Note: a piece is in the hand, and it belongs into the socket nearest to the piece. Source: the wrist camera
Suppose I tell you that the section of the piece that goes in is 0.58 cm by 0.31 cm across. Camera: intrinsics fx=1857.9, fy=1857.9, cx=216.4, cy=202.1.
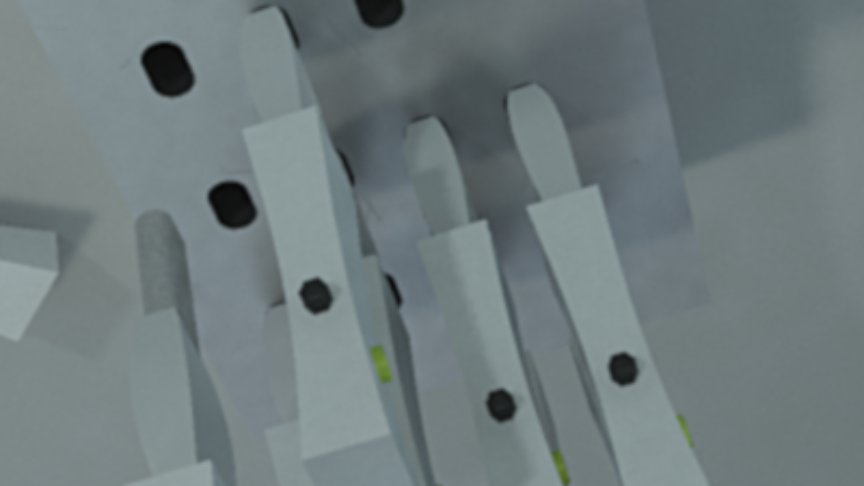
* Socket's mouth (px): [168, 69]
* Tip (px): [159, 234]
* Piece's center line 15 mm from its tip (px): [177, 378]
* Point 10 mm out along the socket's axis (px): [179, 146]
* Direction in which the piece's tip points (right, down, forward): [-0.11, -0.69, 0.72]
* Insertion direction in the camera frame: [-0.11, -0.69, 0.72]
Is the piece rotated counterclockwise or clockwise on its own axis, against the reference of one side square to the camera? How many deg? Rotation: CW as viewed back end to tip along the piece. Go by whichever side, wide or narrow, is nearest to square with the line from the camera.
15° counterclockwise
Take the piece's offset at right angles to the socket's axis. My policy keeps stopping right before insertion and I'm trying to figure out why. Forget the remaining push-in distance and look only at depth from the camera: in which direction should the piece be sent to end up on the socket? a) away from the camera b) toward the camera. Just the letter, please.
a
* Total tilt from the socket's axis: 0°
